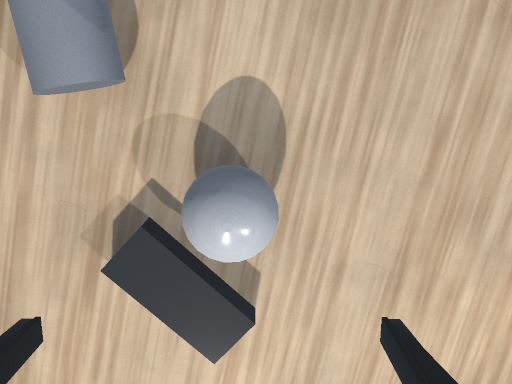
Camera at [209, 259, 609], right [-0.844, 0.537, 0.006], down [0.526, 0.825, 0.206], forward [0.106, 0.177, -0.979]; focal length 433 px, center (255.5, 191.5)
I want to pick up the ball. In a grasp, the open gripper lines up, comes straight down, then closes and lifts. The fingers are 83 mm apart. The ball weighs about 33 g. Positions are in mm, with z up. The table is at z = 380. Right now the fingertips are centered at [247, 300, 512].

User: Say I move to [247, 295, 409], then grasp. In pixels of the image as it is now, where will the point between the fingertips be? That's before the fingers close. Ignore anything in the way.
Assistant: [226, 209]

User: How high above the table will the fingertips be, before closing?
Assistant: 29 mm

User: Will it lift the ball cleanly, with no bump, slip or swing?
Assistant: Yes.
